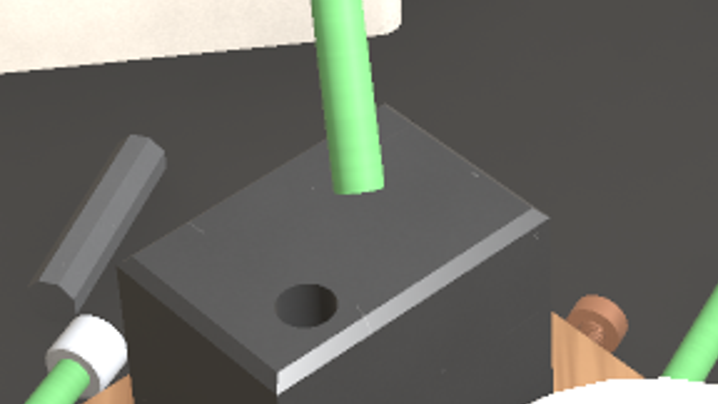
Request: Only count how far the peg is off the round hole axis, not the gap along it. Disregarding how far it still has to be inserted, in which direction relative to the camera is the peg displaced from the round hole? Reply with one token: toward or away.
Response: toward

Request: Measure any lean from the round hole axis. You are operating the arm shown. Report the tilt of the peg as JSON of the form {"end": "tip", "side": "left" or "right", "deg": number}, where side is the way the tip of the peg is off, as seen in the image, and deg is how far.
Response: {"end": "tip", "side": "right", "deg": 3}

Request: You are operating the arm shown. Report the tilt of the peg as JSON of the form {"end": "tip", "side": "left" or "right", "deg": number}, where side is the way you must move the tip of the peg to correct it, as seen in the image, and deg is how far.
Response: {"end": "tip", "side": "left", "deg": 3}

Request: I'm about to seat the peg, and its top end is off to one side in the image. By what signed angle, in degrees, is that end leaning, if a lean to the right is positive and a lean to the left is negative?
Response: -3°

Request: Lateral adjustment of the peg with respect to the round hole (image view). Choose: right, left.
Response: Left

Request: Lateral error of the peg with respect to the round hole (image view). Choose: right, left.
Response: Right

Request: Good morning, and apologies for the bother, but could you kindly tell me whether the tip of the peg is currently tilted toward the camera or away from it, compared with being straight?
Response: Toward
